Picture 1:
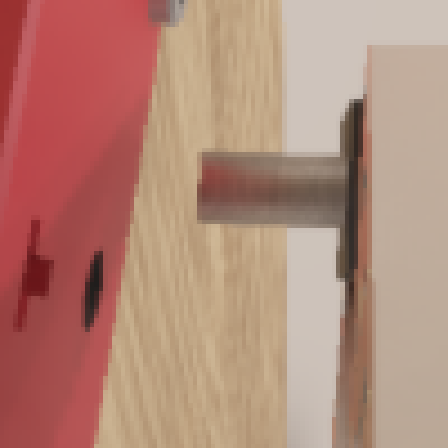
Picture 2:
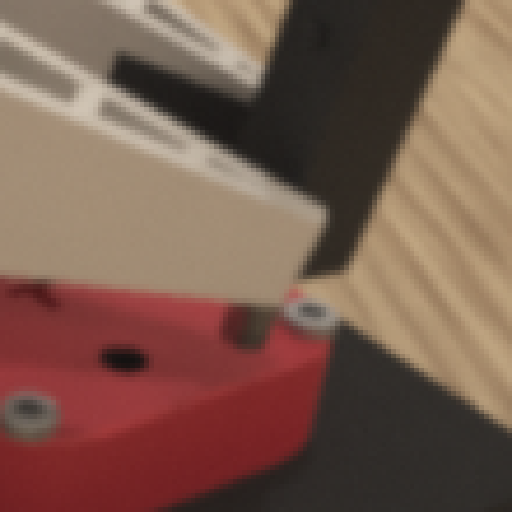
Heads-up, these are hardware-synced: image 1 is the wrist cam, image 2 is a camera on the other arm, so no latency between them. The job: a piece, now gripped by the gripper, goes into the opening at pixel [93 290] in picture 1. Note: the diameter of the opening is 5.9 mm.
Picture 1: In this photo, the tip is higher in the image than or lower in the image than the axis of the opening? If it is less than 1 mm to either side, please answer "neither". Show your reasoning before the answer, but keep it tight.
Tip at (198, 186), opening at (93, 290)
Gap along the axis ≈ 5.0 mm
Pushed straight in, it lands at (135, 178)
Its miss has a component of 116.7 px toward the top of the picture
Scale that way ≈ 13.4 px/mm
Offset = 116.7 / 13.4 = 8.7 mm
=> higher

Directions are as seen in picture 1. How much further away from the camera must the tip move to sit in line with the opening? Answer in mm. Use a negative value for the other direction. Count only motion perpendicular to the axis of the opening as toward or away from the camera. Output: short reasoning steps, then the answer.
Picture 1: tip at (198, 186), opening at (93, 290)
Picture 2: tip at (242, 337), opening at (124, 359)
Let g be the gap along the axis, d the offset away from picture 1's camera, and s the offset downward in picture 1
s ≈ -8.7 mm
In picture 1 it looks 6.8 mm out along the axis: 0.98 g + 0.21 d + 0.01 s = 6.8
In picture 2 it looks 12.7 mm across the axis (right is positive): 0.72 d - 0.69 s = 12.7
Solving: g = 5.0 mm, d = 9.3 mm
=> -9.3

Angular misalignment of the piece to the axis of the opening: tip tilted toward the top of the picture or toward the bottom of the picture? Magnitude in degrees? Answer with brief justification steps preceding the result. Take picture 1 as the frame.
Tip at (198, 186)
10 mm back along its center line: (328, 191)
If it were straight, that would be at (327, 203)
The difference has a component of 12.3 px toward the top of the picture
At about 13.03 px/mm, that's 12.3 / 13.03 = 0.9 mm
Its rear end leans asin(0.9 / 10) = 5° that way, so its tip points toward the bottom of the picture
=> 5 degrees down

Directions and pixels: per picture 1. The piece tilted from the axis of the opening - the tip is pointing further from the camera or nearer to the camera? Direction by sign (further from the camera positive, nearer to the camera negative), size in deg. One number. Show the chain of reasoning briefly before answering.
If it were straight, the piece would be seen about 81° from end-on
It's seen about 88° from end-on
Its rear end leans 88 - 81 = 7° further from the camera, so its tip points nearer to the camera
=> -7
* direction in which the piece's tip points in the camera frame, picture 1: [-1.00, -0.04, 0.08]
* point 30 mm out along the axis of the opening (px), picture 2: (160, 118)
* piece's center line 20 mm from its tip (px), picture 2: (303, 182)
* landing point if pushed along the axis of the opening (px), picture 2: (234, 374)

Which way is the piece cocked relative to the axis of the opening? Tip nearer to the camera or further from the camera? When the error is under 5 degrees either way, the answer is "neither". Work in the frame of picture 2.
neither

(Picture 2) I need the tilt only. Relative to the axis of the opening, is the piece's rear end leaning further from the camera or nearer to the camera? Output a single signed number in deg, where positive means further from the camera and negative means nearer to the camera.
0
